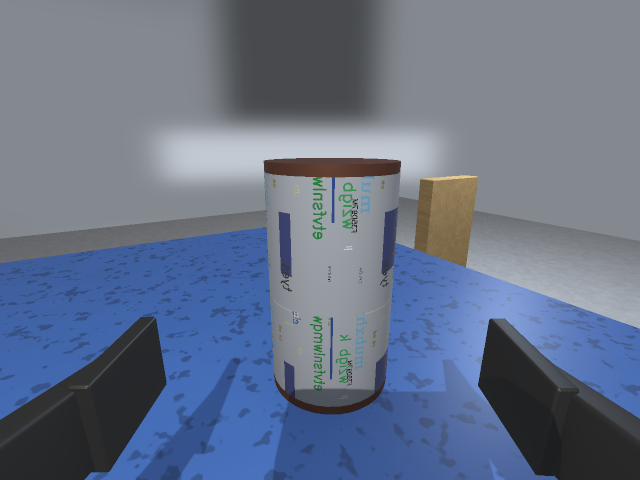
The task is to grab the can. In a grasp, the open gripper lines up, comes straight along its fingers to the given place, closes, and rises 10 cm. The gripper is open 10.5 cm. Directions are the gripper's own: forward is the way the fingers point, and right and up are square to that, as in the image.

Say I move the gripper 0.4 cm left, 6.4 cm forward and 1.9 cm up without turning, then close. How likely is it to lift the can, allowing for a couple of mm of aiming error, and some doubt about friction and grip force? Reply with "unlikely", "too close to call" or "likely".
likely
